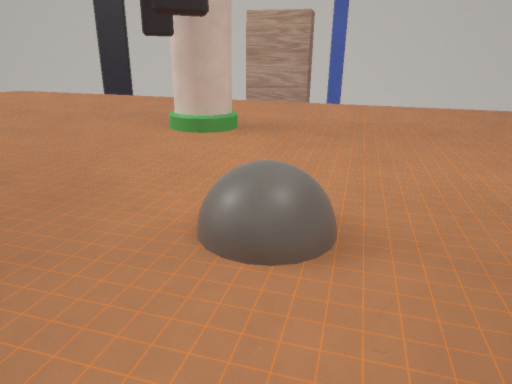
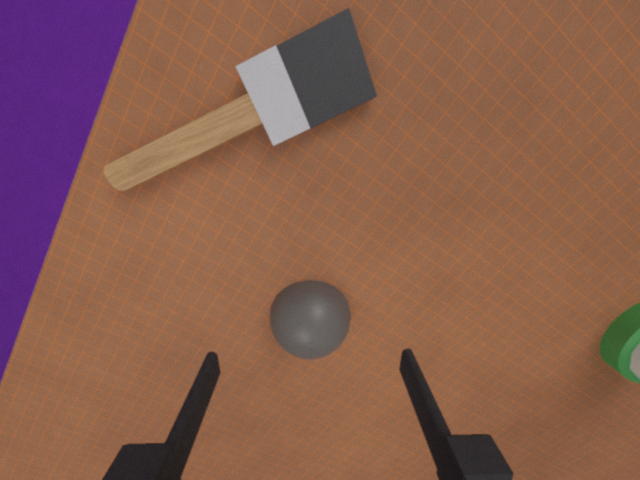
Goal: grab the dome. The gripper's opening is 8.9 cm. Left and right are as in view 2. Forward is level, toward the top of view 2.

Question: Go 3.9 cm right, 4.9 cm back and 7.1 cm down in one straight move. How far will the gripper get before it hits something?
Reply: About 8.0 cm
